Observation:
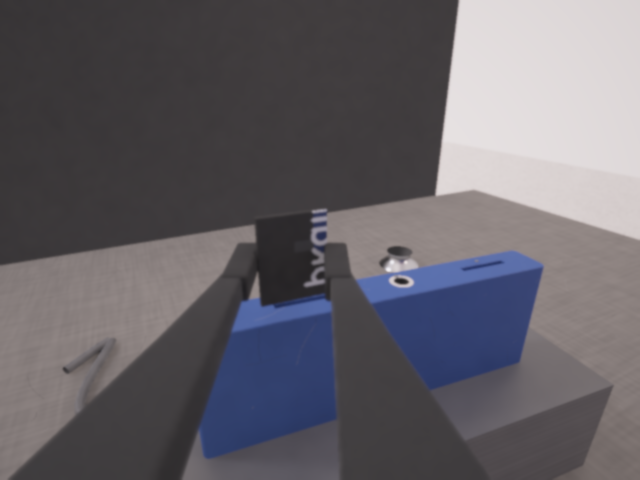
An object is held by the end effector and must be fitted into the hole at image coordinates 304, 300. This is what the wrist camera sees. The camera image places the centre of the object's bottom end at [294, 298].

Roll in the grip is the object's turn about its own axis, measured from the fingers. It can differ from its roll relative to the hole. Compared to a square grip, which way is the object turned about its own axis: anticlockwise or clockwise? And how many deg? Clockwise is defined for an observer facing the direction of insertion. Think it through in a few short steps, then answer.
Across its leading end, its midline runs from [260, 306] to [325, 292]
Square in the fingers, that would run from [260, 298] to [327, 298]
So it's rolled about 22° anticlockwise
Answer: anticlockwise, 22°
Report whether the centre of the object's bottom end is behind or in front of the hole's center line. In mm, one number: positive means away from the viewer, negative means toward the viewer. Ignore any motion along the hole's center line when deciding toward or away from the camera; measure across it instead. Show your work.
Leading end at [294, 298], hole at [304, 300]
Gap along the axis ≈ 10.9 mm
Pushed straight in, it lands at [294, 324]
Its miss has a component of 23.8 px toward the viewer
Scale that way ≈ 1.45 px/mm
Offset = 23.8 / 1.45 = 16.4 mm
Answer: -16.4
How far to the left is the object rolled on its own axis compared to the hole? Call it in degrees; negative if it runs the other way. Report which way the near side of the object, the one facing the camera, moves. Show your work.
Across its leading end, its midline runs from [260, 306] to [325, 292]
Matched to the hole, that would run from [260, 305] to [325, 292]
So it's rolled about 2° to the right
Answer: -2
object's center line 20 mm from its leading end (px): [292, 247]
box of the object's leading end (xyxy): [260, 291, 326, 307]
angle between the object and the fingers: 90°
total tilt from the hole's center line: 0°
